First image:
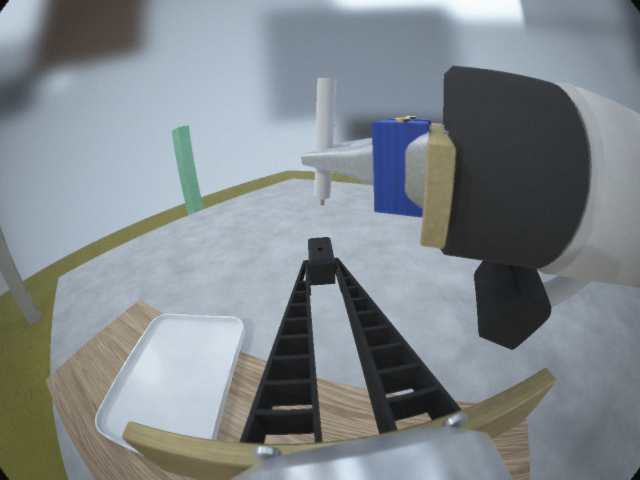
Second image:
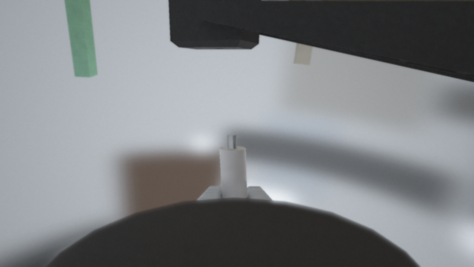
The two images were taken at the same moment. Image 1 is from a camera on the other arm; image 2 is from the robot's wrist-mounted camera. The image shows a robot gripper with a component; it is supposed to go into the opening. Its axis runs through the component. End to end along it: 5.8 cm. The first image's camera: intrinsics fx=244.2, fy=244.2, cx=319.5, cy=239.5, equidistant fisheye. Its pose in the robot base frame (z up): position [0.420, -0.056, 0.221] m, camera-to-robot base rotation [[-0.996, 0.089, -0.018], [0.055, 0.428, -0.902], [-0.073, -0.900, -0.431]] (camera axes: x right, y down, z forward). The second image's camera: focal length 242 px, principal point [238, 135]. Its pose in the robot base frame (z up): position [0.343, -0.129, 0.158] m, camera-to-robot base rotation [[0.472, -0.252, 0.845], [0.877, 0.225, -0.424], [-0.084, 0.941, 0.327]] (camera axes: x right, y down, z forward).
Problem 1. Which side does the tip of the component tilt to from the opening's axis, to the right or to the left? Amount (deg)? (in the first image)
left, 4°
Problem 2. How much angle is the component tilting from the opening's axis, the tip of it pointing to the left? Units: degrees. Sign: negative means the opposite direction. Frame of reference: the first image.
4
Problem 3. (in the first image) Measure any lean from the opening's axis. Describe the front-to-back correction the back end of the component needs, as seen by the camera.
Leaning away from the camera
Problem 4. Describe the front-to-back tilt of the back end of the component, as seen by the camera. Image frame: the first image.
Leaning toward the camera
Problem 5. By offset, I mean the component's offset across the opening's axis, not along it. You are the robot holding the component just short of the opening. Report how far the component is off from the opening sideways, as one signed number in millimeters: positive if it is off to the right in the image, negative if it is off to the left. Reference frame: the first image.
+2.1 mm
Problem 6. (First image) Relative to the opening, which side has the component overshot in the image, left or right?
Right
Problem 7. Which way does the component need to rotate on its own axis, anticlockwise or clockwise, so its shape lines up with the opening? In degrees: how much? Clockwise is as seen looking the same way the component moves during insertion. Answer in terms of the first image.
Hard to tell from this view: probably between 11° clockwise and 25° anticlockwise. I'd look again from closer, or from another side.
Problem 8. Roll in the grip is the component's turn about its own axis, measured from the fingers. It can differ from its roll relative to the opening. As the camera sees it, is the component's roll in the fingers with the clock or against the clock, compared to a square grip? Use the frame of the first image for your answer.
against the clock
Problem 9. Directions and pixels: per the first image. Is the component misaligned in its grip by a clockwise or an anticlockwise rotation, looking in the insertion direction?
Anticlockwise
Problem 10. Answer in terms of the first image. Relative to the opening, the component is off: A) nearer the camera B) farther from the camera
A
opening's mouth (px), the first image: [320, 249]
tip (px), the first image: [322, 203]
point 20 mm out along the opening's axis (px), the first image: [318, 216]
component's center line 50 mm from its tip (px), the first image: [326, 96]
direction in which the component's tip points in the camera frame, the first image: [-0.03, 0.81, 0.59]
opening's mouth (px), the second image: [219, 48]
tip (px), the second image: [231, 134]
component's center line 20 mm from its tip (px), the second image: [234, 187]
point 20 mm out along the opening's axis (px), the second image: [218, 105]
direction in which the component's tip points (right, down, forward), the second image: [-0.04, -0.99, -0.16]
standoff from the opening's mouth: 29.6 mm
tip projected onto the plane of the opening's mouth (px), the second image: [233, 48]
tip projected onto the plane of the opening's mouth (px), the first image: [324, 255]
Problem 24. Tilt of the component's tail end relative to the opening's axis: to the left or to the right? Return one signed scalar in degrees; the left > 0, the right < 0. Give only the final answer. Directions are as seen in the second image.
-4
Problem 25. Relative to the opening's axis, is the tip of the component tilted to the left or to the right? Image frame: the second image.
left
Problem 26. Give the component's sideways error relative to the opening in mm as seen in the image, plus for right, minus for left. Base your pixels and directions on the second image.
+4.9 mm
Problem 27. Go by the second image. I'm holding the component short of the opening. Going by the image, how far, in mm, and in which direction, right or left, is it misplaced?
4.9 mm, right
